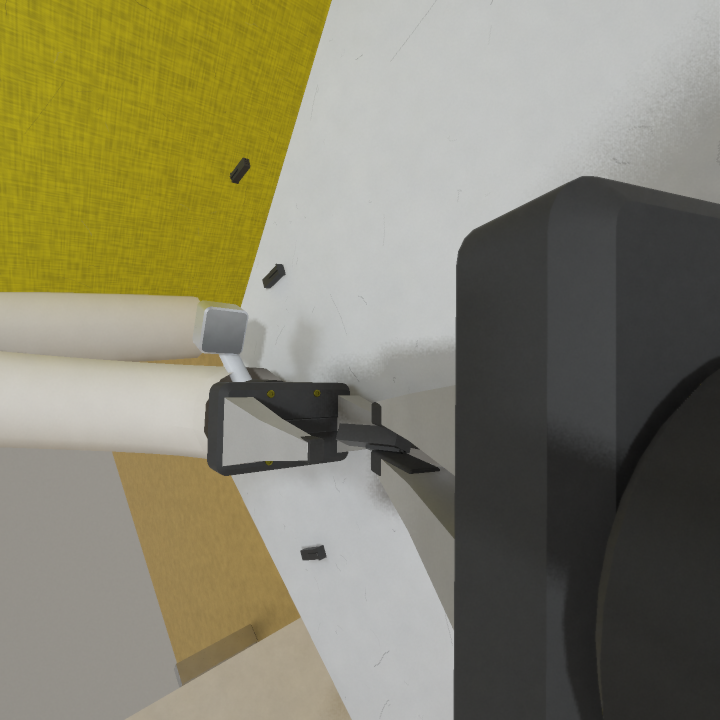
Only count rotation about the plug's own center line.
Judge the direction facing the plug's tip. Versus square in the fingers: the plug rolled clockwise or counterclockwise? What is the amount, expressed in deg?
counterclockwise, 25 deg
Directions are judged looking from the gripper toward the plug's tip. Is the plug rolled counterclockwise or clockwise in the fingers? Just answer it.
clockwise
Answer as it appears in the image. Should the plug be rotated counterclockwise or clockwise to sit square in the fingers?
counterclockwise
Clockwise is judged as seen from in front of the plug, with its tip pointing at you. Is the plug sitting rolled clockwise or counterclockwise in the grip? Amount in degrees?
counterclockwise, 25 deg
